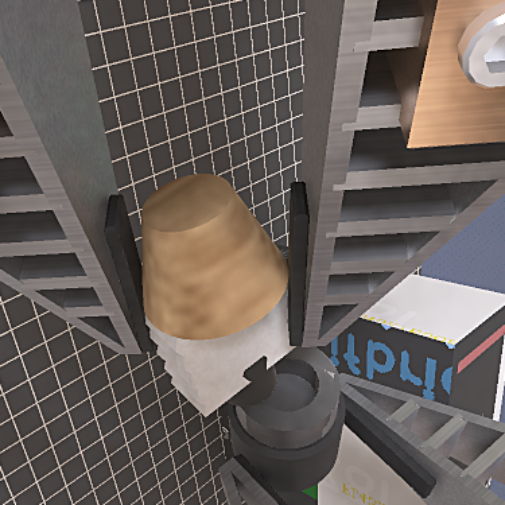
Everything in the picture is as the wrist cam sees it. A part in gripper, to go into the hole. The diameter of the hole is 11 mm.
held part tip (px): (247, 382)
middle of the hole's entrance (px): (286, 382)
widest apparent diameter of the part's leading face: 58 px
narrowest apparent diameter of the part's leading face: 45 px
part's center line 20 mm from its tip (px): (218, 297)
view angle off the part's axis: 39°
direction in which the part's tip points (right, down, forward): [0.28, 0.68, 0.68]
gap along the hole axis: 4.4 mm
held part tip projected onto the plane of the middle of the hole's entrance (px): (248, 396)
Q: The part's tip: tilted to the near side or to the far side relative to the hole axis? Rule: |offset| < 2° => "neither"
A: near side
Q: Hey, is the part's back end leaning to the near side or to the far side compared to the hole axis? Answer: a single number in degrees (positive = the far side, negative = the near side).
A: 7
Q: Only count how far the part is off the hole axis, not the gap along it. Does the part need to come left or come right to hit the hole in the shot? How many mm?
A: Right, 6.5 mm
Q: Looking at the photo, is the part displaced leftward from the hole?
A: Yes
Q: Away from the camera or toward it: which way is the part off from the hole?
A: toward
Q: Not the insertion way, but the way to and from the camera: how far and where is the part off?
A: 2.5 mm too close to the camera
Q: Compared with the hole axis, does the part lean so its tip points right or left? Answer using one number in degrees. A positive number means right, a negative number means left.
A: 10
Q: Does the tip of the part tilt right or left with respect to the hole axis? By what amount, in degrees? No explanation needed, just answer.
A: 10° right
